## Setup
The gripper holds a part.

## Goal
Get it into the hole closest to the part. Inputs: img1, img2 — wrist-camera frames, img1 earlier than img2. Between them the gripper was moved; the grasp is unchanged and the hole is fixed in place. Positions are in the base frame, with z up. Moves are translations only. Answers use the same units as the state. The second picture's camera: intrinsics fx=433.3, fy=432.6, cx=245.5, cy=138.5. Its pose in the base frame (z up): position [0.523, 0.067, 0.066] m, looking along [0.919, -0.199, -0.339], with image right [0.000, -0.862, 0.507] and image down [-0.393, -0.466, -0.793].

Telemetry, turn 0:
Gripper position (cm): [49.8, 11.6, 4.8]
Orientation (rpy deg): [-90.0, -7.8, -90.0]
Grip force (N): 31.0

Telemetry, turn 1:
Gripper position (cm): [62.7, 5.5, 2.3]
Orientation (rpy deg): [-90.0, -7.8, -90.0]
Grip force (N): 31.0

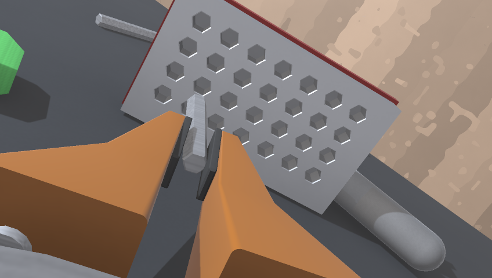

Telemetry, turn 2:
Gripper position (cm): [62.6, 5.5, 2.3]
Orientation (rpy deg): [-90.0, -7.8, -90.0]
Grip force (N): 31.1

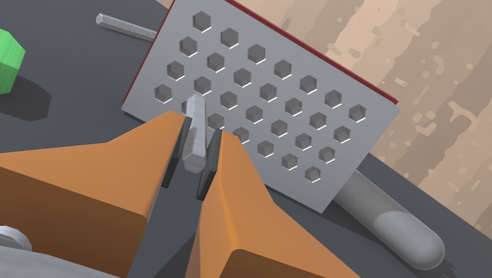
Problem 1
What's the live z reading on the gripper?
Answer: 2.3 cm
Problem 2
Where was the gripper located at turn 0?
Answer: [49.8, 11.6, 4.8]
